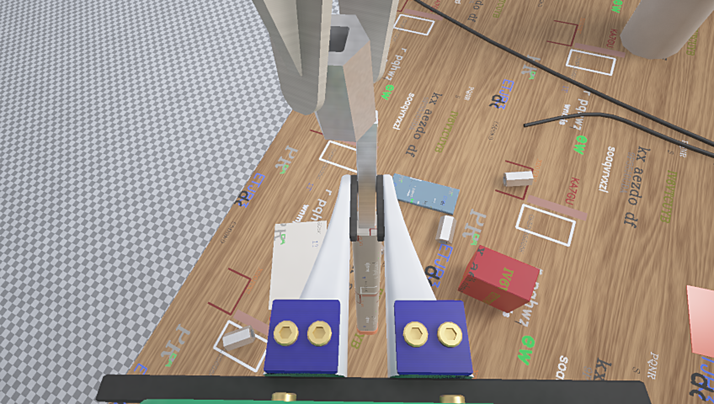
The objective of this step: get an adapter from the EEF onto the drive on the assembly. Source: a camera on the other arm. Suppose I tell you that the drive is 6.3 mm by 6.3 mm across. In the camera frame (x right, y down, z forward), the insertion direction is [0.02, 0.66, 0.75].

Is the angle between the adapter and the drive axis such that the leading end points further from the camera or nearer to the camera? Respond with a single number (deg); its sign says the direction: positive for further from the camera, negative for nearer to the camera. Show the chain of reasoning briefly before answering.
If it were straight, the adapter would be seen about 54° from end-on
It's seen about 39° from end-on
Its back end leans 54 - 39 = 15° nearer to the camera, so its leading end points further from the camera
Answer: 15

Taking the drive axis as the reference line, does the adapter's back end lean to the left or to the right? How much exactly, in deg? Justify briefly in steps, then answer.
Leading end at [345, 119]
20 mm back along its center line: [333, 56]
If it were straight, that would be at [341, 39]
The difference has a component of 8.1 px to the left
At about 4.91 px/mm, that's 8.1 / 4.91 = 1.6 mm
Its back end leans asin(1.6 / 20) = 5° that way, so its leading end points to the right
Answer: 5° left

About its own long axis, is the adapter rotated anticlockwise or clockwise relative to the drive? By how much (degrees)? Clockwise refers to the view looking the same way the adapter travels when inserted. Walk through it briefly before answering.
Across its leading end, its midline runs from [317, 117] to [374, 121]
Matched to the drive, that would run from [317, 121] to [374, 117]
So it's rolled about 10° clockwise
Answer: 10° clockwise

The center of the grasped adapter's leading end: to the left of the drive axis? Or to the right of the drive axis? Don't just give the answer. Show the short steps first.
Leading end at [345, 119], drive at [366, 117]
Gap along the axis ≈ 7.8 mm
Pushed straight on, it lands at [347, 143]
Its miss has a component of 20.2 px to the left
Scale that way ≈ 3.62 px/mm
Offset = 20.2 / 3.62 = 5.6 mm
Answer: left

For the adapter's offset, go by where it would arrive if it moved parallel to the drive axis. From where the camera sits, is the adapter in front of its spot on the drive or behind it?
in front

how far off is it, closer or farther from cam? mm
closer, 11.6 mm

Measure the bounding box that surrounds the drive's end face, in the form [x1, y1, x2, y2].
[355, 110, 377, 123]

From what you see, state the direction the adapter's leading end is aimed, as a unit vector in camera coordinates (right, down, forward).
[0.10, 0.43, 0.90]

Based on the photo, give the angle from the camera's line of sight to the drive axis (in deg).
54
